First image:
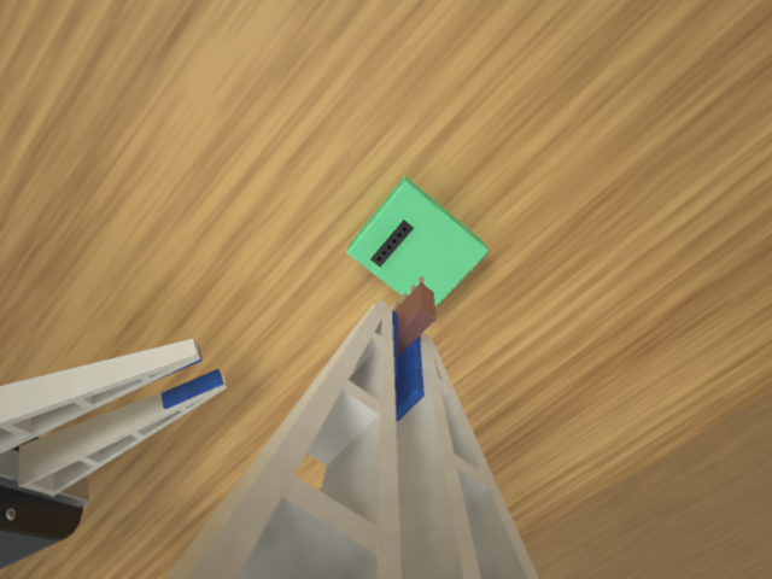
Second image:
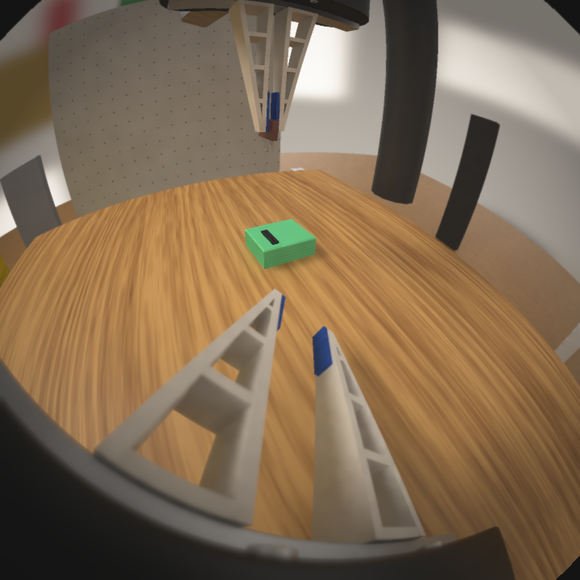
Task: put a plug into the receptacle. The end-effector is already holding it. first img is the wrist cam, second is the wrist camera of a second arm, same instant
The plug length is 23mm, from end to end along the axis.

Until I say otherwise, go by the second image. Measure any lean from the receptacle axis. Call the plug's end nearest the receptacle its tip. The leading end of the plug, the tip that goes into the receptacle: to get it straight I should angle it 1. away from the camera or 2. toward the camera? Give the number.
2

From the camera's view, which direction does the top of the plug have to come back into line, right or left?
Left

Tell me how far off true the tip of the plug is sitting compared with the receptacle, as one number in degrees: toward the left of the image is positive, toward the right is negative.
3°

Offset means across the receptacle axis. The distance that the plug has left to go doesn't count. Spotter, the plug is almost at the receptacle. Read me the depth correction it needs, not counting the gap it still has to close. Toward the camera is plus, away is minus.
+6 mm

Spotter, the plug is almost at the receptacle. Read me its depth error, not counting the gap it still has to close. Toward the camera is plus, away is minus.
-6 mm

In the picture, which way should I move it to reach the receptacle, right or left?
right
